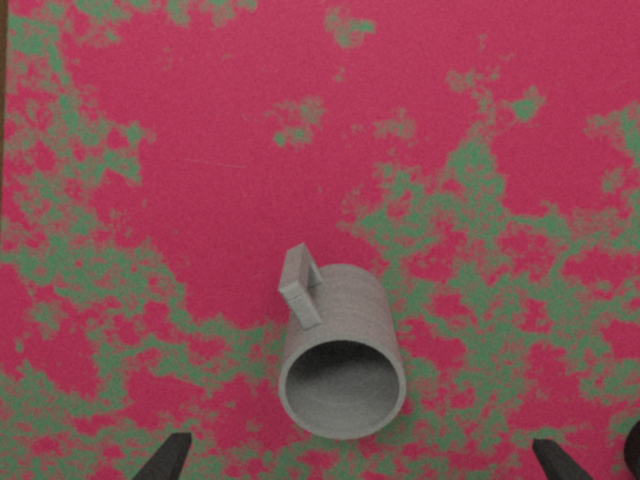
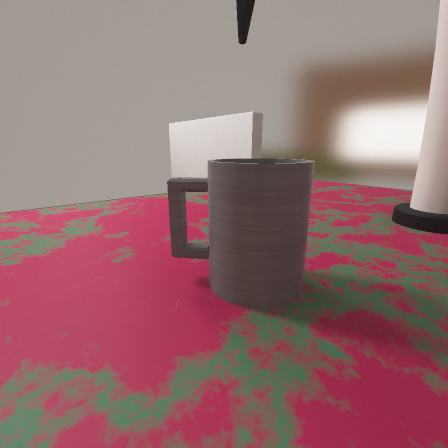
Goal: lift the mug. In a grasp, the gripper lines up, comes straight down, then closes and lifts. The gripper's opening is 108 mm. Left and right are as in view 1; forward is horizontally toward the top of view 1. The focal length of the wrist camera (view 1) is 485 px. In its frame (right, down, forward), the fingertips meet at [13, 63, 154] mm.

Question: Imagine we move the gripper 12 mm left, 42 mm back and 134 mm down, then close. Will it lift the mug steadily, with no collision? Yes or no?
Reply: Yes

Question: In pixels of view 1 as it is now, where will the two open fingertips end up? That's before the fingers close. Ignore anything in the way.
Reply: [238, 328] and [416, 330]
